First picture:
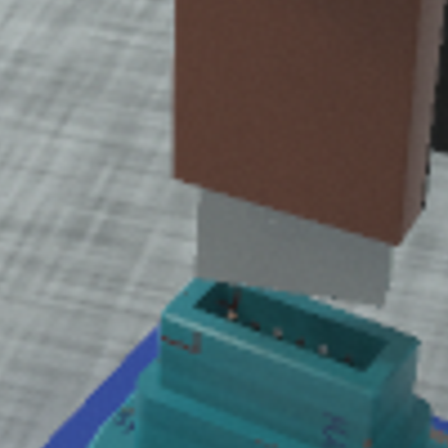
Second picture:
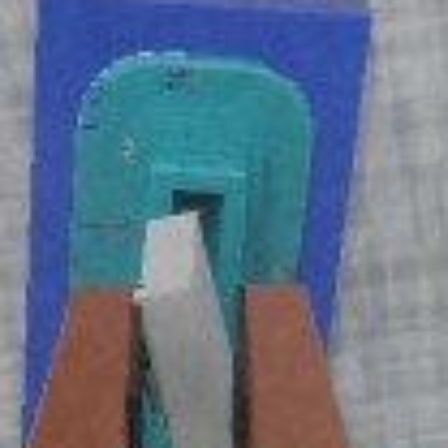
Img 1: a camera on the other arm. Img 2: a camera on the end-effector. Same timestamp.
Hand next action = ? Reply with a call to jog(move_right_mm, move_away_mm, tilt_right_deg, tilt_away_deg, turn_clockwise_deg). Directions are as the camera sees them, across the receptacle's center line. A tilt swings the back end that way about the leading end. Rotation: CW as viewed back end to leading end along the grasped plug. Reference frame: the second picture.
jog(0.0, 0.0, 1, 0, 18)
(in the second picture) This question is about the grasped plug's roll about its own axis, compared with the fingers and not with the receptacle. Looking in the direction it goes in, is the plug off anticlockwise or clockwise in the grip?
anticlockwise
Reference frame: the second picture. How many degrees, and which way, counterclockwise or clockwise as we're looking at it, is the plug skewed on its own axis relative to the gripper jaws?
13 degrees counterclockwise
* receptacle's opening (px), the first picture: x=290, y=324
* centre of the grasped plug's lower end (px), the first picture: x=293, y=278
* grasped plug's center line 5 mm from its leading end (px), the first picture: x=296, y=236
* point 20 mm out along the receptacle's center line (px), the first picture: x=304, y=151
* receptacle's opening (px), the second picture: x=191, y=271
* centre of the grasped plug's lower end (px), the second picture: x=191, y=292
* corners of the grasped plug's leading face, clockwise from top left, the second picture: x=148, y=220, x=195, y=210, x=233, y=362, x=187, y=371
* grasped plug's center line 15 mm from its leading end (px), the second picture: x=188, y=359
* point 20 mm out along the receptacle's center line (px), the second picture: x=191, y=357
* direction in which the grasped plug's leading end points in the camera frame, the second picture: [0.06, -0.47, 0.88]
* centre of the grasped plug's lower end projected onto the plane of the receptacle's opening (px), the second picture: x=191, y=271
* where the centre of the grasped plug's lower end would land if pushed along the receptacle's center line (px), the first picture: x=290, y=323
